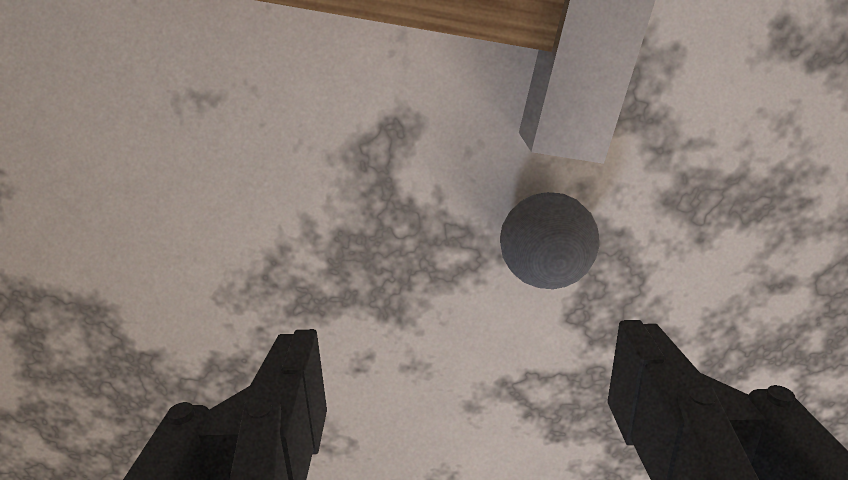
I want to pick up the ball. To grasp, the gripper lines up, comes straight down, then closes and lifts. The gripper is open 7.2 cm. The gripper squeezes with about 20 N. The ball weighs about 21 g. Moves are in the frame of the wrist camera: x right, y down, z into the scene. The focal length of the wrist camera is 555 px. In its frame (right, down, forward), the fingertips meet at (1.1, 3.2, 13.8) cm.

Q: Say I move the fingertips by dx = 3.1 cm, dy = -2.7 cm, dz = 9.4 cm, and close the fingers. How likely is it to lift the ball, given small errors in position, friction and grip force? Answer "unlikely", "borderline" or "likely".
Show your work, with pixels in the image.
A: Open fingertips: (438, 252) and (610, 247)
Their height above the table: 2.4 cm
Way in: clear.
The fingers overlap it by 1.7 cm from their tips.
Width at the pads: 3.9 cm
Once gripped, the pads press on it about 10° from head-on.
Weight: about 21 g
Center of mass: (548, 240), 0.2 cm horizontally from the middle of where it's gripped
The pads can hold that.
Answer: likely
